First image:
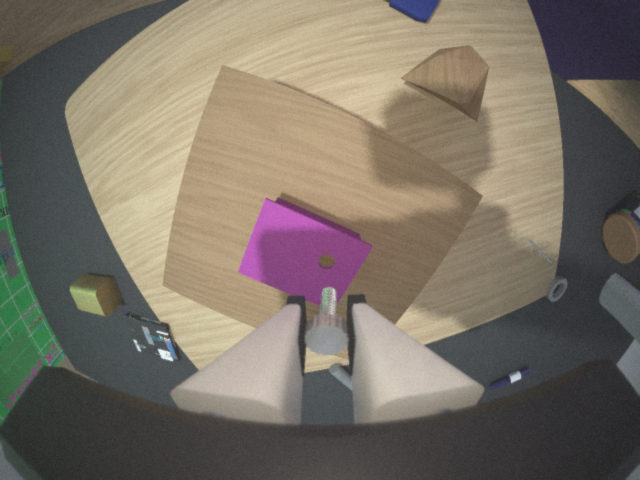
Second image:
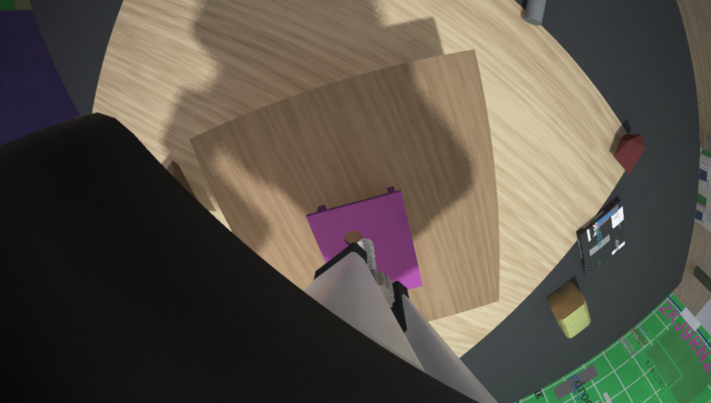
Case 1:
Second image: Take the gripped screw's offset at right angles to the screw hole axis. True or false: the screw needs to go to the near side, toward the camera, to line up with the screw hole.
False

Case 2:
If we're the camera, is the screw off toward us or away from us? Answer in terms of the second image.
toward us

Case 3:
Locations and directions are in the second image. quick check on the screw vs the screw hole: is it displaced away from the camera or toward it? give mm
toward the camera, 5.5 mm

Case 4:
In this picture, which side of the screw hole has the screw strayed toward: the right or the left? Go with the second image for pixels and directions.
It has strayed toward the right.

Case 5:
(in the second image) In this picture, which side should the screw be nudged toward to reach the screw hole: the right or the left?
It should be nudged toward the left.
